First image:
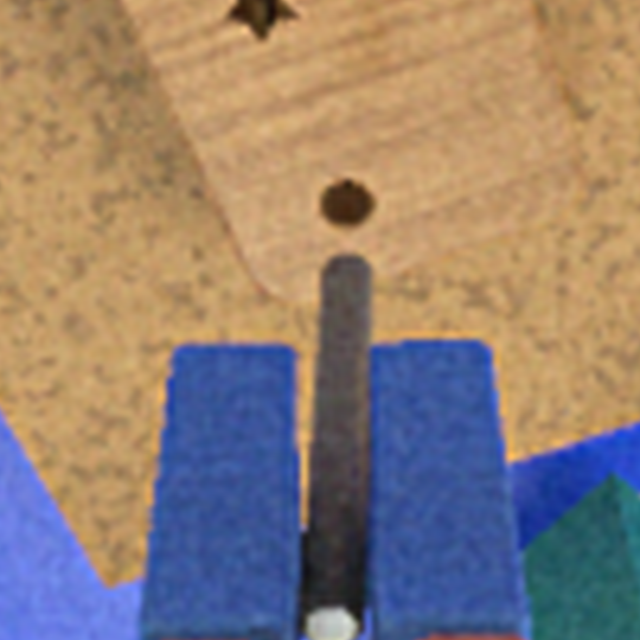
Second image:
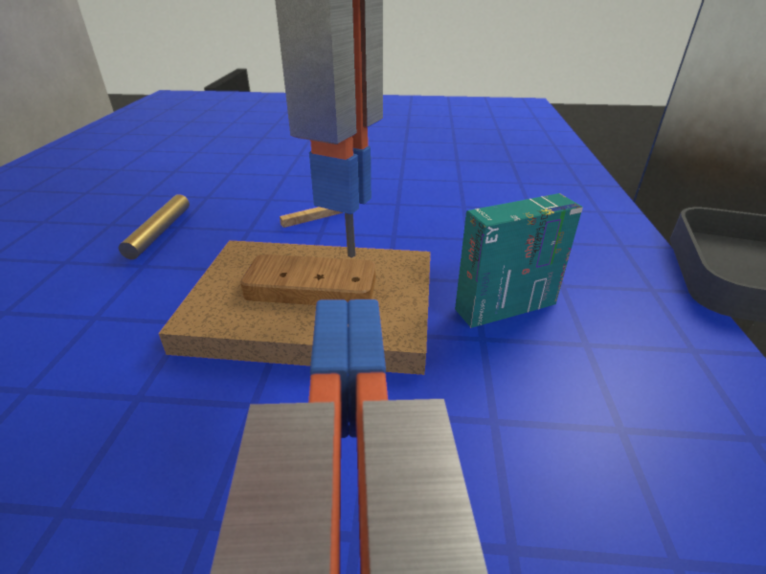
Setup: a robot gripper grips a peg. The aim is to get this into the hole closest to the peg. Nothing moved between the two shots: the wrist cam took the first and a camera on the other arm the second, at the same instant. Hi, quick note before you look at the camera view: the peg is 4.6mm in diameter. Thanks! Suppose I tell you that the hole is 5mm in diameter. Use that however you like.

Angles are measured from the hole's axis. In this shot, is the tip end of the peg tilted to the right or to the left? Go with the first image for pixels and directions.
It's tilted to the right.
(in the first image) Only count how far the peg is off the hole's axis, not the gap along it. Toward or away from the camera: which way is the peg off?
Toward the camera
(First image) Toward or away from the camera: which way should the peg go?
Away from the camera
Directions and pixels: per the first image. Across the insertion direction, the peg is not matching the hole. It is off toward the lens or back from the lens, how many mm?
Toward the lens, 2.0 mm.
